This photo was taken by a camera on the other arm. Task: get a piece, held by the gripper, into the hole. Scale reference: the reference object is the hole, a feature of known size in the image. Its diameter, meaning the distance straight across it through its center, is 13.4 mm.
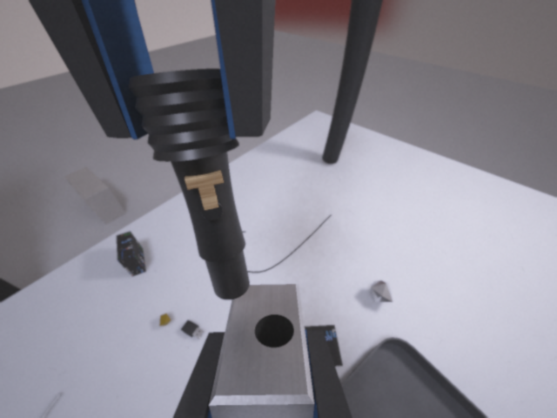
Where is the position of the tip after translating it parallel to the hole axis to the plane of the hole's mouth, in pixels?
[235, 309]
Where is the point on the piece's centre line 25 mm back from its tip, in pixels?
[217, 226]
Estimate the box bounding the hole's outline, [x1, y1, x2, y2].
[254, 314, 294, 347]
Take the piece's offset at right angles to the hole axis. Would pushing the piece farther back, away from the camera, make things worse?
Yes
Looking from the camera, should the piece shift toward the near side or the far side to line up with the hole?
Near side
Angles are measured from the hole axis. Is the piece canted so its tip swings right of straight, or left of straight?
Right
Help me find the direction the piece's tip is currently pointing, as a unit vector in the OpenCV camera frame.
[0.10, 0.87, 0.48]
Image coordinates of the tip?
[232, 287]
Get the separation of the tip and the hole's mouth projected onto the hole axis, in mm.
11
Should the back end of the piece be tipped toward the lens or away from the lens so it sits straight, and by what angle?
Away from the lens, 2°
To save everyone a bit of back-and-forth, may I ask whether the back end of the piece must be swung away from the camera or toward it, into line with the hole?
Away
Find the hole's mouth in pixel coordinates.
[274, 329]
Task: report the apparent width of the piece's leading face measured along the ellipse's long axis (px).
35
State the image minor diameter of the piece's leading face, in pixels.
23
